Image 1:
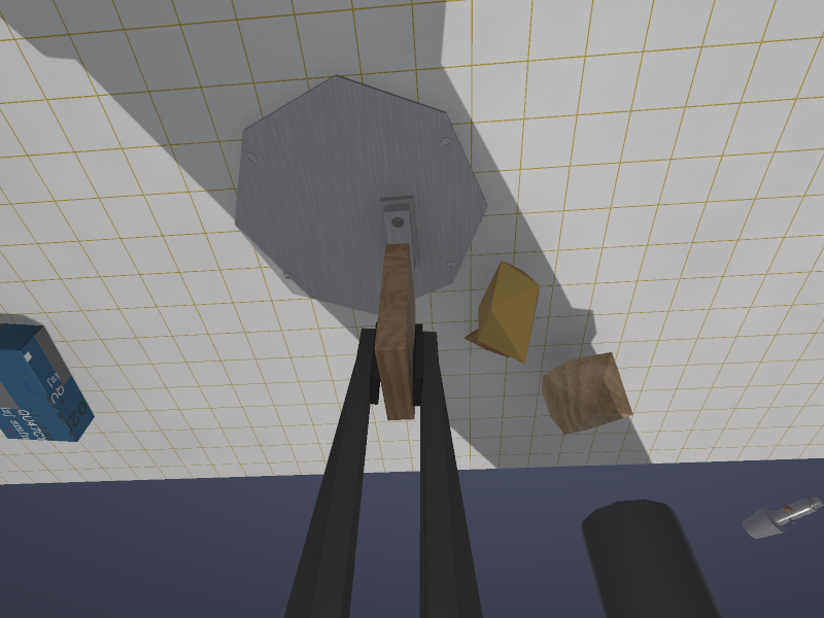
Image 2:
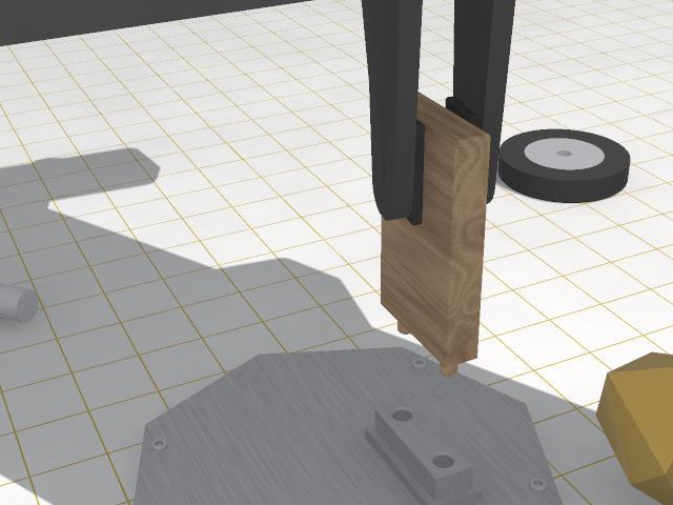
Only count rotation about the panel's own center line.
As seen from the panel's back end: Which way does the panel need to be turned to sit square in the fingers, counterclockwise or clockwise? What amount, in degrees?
Clockwise, 8 deg
